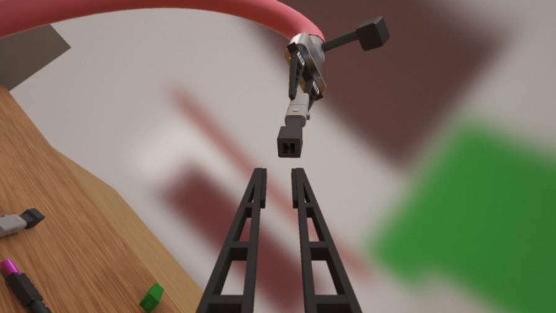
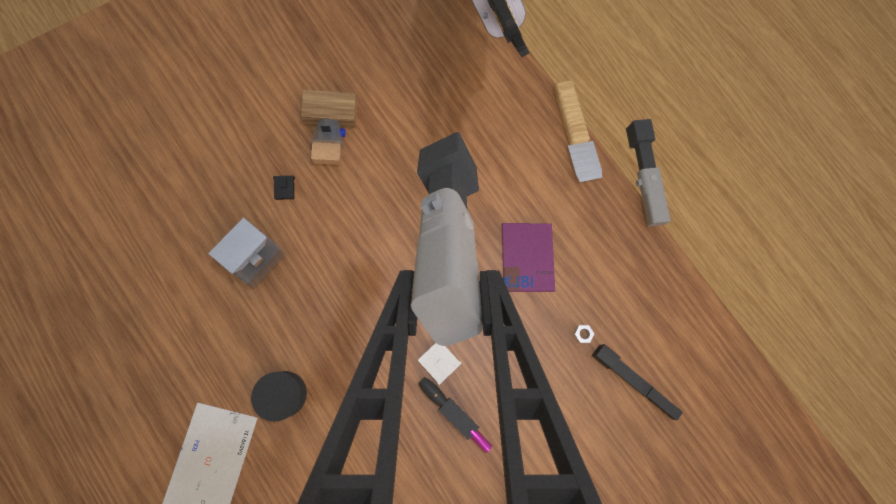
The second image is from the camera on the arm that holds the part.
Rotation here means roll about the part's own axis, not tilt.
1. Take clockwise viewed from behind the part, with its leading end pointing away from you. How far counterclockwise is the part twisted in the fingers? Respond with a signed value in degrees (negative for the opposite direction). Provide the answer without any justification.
26

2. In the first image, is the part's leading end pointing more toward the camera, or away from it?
toward

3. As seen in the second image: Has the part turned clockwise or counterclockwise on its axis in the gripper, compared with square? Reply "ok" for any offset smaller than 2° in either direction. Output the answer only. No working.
counterclockwise

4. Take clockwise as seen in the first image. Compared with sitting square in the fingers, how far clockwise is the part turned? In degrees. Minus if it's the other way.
26

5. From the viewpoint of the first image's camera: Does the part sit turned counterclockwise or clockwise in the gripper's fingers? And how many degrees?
26° clockwise

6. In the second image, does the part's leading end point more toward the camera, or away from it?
away
